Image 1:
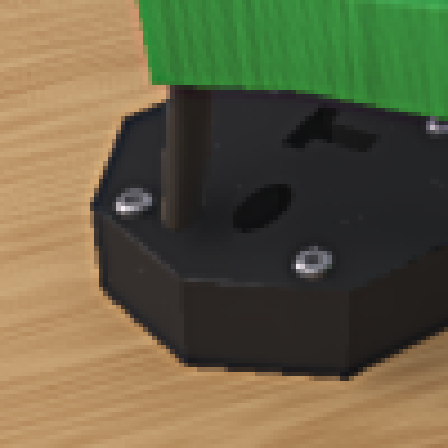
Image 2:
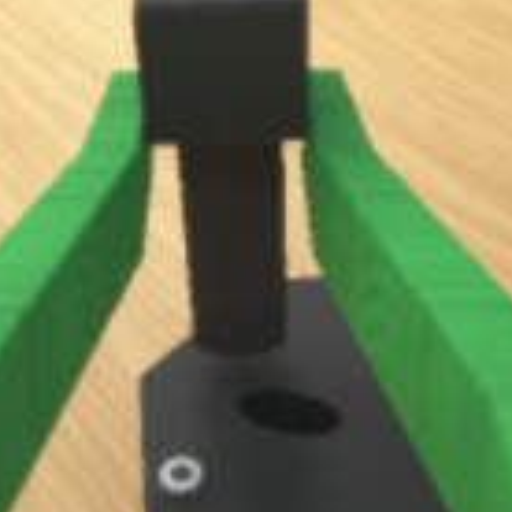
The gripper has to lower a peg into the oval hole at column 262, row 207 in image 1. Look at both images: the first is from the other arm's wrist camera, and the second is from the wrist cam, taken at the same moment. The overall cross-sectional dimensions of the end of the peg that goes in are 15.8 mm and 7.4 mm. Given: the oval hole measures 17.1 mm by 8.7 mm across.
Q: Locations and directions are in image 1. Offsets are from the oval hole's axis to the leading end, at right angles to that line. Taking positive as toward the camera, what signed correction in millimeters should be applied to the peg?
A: -3.5 mm
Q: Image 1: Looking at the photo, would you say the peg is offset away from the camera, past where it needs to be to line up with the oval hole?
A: No
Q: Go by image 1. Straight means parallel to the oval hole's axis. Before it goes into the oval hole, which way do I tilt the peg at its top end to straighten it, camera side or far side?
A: Far side
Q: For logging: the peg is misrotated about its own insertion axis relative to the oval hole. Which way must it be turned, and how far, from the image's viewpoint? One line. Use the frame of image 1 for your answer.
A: clockwise 18 degrees
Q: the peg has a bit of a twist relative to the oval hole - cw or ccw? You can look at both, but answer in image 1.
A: ccw
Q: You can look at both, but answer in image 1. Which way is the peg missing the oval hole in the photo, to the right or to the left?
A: It's missing it to the left.
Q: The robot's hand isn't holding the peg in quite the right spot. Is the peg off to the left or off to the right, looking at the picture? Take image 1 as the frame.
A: It's off to the left.
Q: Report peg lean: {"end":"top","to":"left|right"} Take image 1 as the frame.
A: {"end":"top","to":"right"}
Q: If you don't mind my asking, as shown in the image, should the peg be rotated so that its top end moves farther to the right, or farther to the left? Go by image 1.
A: Its top end should move 6° farther to the left.
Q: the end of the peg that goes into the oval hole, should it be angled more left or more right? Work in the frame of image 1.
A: right
